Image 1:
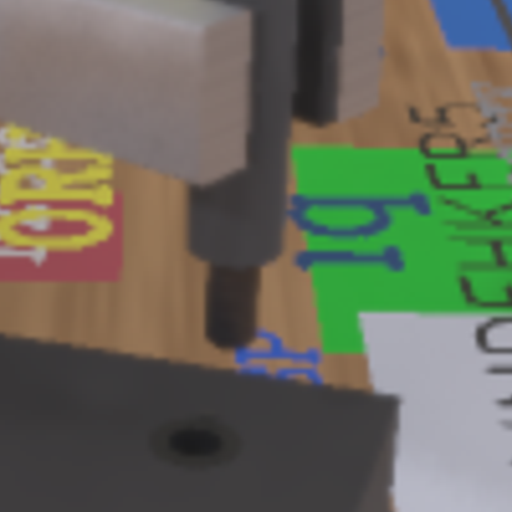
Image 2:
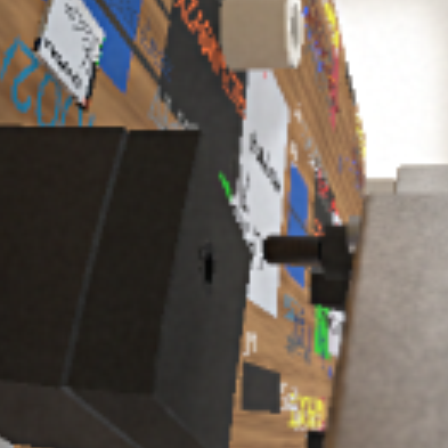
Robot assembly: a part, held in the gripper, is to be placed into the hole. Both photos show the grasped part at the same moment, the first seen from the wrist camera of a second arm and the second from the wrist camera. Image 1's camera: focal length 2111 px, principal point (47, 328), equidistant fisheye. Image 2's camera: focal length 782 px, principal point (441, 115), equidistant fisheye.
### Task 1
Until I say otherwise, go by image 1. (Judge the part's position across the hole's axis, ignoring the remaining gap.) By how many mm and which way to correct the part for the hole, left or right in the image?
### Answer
3.2 mm left
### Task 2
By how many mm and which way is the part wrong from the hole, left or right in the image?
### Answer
3.2 mm right
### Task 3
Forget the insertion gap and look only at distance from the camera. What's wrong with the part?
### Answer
Too far from the camera.
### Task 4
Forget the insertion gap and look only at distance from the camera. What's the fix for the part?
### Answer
Move it toward the camera.
